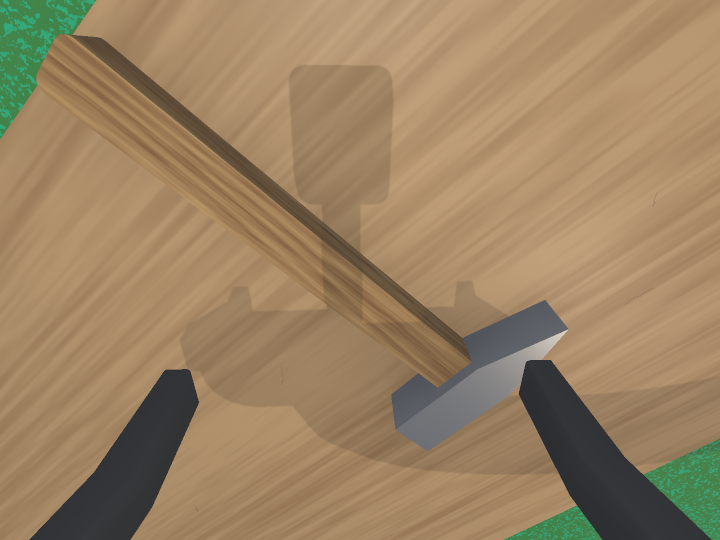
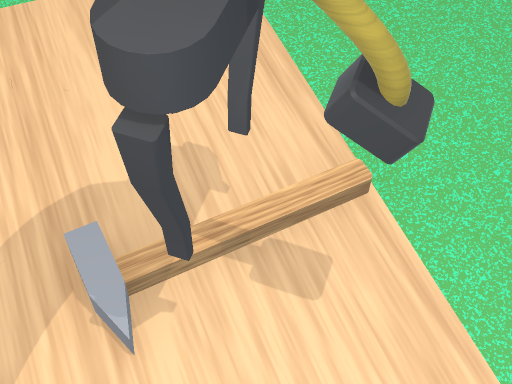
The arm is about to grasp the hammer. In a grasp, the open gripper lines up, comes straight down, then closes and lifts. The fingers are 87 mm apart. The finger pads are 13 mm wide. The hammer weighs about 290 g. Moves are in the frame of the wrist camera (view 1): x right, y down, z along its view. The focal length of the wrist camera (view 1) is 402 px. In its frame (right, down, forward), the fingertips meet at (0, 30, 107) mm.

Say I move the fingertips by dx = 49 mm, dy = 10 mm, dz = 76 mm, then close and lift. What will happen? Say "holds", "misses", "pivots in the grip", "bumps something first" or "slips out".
holds

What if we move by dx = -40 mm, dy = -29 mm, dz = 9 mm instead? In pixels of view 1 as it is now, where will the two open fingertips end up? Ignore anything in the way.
(68, 276) and (372, 269)

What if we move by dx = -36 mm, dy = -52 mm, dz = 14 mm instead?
(92, 198) and (382, 192)

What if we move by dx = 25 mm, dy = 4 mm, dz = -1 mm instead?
(290, 405) and (620, 397)

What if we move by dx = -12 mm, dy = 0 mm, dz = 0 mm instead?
(149, 387) and (476, 378)
